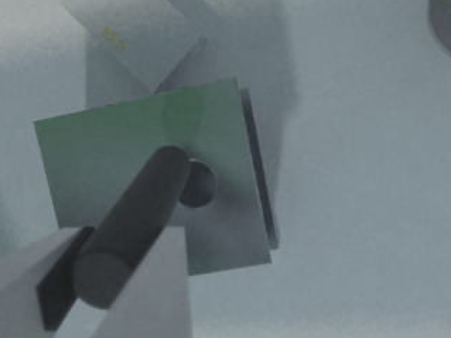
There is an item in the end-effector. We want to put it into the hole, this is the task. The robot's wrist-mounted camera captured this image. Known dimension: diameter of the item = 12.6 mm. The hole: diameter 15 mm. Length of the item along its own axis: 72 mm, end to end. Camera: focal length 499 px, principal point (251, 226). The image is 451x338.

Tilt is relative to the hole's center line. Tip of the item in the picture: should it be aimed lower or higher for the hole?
lower
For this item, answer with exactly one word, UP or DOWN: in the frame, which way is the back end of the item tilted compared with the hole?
DOWN
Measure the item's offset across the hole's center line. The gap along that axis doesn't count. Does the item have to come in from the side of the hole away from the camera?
Yes
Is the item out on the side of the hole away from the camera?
Yes
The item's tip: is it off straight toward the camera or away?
Away, by 4.9°.
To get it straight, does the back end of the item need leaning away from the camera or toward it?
Away from the camera
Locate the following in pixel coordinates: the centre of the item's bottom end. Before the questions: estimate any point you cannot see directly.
(170, 164)
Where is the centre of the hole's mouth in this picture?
(193, 184)
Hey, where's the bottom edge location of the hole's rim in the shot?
(196, 208)
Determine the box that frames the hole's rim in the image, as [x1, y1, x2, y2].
[170, 161, 216, 208]
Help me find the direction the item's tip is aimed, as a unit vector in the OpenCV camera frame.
[0.01, -0.39, 0.92]
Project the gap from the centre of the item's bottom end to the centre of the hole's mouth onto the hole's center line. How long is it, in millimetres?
Unclear when looking along the axis: about 3 to 20 mm. A side view would help.
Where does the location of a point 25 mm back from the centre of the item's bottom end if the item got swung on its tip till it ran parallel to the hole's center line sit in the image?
(142, 166)
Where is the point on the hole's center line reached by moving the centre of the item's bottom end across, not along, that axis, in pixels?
(187, 186)
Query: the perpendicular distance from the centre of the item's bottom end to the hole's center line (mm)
8.3
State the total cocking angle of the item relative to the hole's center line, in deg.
16.7
